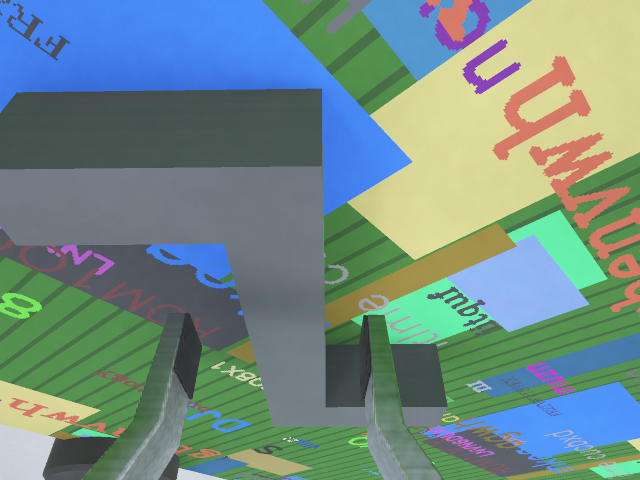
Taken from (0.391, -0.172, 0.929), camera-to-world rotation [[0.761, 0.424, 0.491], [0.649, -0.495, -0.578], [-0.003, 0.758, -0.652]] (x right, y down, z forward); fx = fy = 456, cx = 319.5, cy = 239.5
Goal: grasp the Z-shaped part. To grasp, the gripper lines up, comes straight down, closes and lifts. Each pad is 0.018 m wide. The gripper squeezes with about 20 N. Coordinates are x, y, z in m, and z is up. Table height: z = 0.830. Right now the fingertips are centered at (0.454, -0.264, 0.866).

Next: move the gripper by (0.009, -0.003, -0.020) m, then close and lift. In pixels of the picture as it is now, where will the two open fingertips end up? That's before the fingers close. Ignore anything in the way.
(229, 287) and (371, 289)

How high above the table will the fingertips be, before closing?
0.016 m

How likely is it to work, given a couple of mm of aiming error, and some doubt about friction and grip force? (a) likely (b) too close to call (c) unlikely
a
